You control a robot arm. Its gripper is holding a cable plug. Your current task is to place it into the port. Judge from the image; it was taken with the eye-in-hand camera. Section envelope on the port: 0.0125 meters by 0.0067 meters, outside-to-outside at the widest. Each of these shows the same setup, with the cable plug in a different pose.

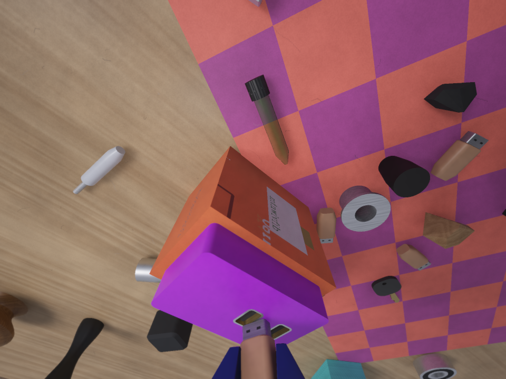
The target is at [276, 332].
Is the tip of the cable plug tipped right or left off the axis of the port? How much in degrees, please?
left, 5.3°

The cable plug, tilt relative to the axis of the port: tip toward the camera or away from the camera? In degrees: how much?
toward, 4.5°

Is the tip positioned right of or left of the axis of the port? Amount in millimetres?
left, 9.6 mm

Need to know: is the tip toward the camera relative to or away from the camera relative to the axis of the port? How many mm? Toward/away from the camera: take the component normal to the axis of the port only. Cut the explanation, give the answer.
toward, 8.5 mm

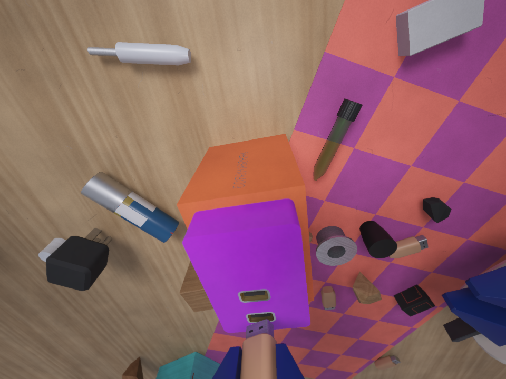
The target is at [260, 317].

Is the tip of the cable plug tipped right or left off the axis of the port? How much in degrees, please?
right, 0.8°

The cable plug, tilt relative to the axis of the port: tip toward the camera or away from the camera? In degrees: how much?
away, 3.9°

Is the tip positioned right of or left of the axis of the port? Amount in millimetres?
left, 0.5 mm

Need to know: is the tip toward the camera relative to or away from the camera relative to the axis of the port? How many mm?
toward, 3.7 mm

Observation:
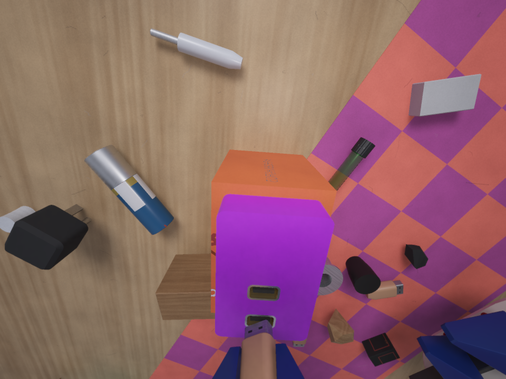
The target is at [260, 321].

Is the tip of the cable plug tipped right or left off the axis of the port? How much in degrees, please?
0.0°

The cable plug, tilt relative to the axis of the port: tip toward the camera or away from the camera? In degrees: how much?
0.0°

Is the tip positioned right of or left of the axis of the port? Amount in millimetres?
left, 0.8 mm

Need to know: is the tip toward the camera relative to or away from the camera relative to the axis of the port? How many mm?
away, 1.5 mm

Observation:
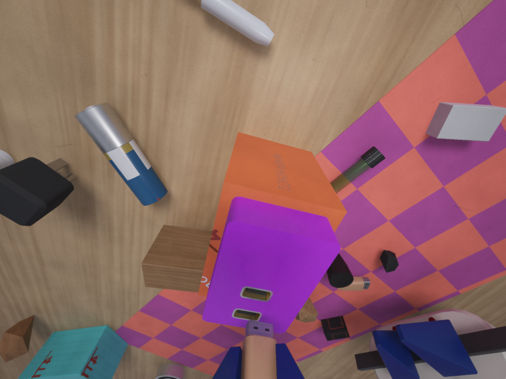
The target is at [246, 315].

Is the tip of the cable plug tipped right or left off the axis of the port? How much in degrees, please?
left, 0.3°

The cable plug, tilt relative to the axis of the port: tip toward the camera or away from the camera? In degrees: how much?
toward, 0.1°

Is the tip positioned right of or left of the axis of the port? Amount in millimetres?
right, 6.1 mm

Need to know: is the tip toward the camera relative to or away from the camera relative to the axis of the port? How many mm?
toward, 4.2 mm

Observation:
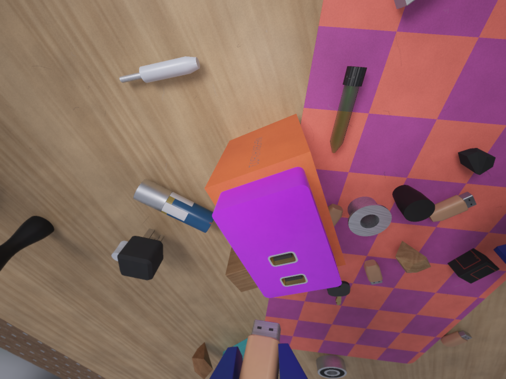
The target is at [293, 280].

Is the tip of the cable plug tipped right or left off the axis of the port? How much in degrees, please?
right, 8.3°

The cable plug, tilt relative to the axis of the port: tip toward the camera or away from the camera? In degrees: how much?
toward, 2.2°

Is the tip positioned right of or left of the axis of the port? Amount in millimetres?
left, 13.7 mm

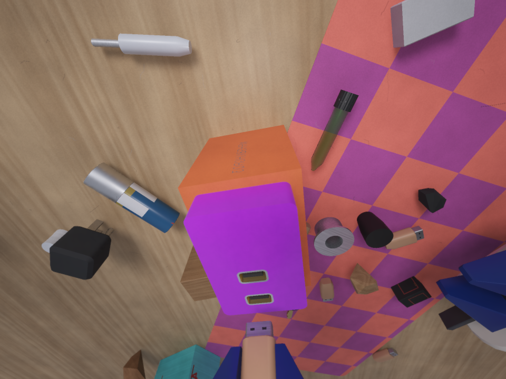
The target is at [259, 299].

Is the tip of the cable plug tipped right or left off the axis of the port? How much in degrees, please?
0.0°

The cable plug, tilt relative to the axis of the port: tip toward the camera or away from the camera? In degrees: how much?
0.0°

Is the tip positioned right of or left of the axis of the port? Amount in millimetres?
0.0 mm

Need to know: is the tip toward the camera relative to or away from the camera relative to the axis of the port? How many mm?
0.0 mm

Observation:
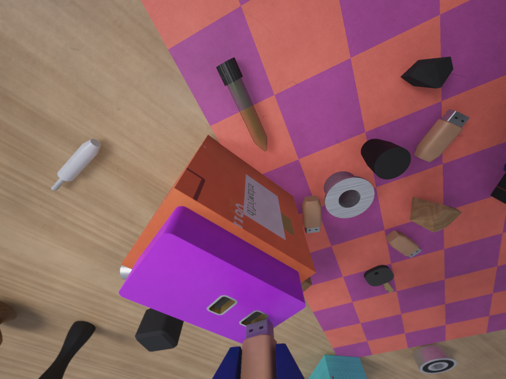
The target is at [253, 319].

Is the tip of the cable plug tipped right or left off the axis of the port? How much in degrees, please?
right, 1.1°

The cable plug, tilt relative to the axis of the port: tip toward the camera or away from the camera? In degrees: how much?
toward, 0.4°

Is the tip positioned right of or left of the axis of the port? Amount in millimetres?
right, 2.6 mm

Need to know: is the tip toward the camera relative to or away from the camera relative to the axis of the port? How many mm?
away, 2.0 mm

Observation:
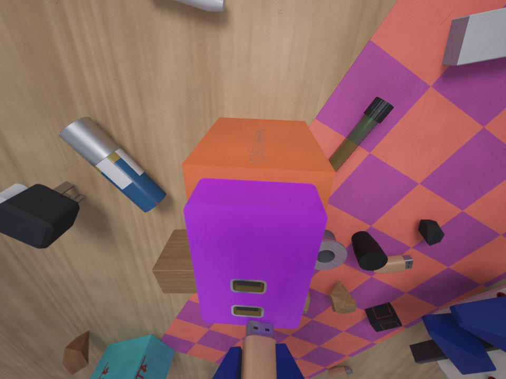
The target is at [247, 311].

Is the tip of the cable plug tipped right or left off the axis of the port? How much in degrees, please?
left, 2.0°

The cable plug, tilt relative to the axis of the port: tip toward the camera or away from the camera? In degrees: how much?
away, 0.7°

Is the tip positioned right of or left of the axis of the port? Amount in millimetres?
right, 5.7 mm

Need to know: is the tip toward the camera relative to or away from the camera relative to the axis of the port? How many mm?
away, 9.9 mm
